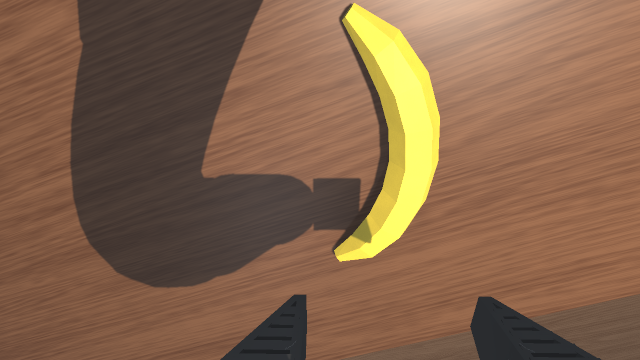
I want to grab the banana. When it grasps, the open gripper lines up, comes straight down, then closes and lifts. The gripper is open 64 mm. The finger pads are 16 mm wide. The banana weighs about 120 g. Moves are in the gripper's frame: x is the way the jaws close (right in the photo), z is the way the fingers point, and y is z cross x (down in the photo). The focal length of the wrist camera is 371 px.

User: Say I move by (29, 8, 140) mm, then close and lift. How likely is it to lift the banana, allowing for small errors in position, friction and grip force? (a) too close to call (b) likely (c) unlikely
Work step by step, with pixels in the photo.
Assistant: Open fingertips: (356, 164) and (444, 165)
Their height above the table: 11 mm
Way in: clear.
The fingers overlap it by 19 mm from their tips.
Width at the pads: 36 mm
Once gripped, the pads press on it head-on.
Weight: about 120 g
Center of mass: (396, 159), 13 mm horizontally from the middle of where it's gripped
The pads can hold that.
Answer: b

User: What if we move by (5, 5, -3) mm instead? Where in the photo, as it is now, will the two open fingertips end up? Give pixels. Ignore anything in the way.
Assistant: (319, 326) and (488, 328)

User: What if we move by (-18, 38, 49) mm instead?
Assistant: (280, 287) and (396, 288)

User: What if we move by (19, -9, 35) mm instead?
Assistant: (352, 235) and (494, 236)
